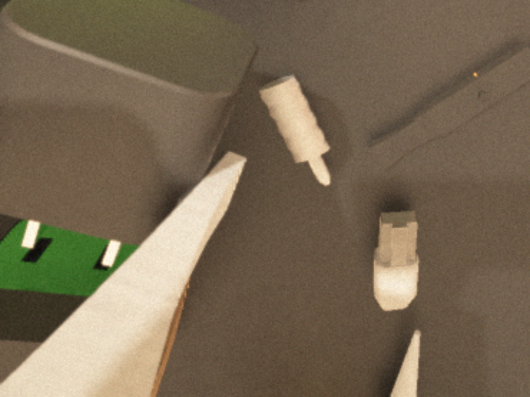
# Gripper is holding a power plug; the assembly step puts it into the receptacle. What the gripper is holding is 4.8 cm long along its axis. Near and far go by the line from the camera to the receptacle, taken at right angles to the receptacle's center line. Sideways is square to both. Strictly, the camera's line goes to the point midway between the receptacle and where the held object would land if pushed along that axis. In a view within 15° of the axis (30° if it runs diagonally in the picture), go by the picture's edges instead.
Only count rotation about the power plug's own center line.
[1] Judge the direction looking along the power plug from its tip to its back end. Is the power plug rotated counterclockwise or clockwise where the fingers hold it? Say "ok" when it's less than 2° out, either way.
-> Clockwise
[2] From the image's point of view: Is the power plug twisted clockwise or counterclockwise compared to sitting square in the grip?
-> Counterclockwise
